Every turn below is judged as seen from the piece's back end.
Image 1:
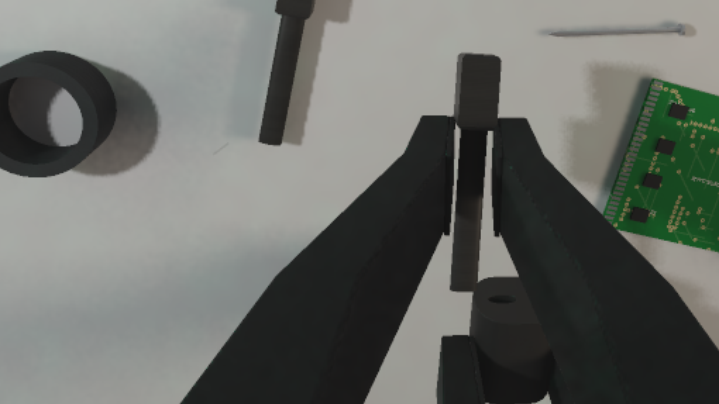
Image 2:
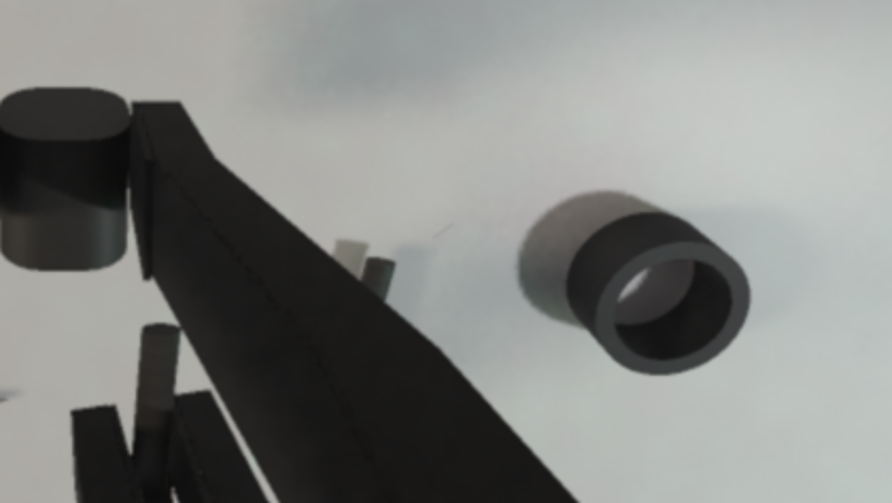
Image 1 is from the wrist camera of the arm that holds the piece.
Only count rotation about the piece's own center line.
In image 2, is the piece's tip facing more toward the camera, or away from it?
Toward

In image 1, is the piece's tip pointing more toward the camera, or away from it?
Away
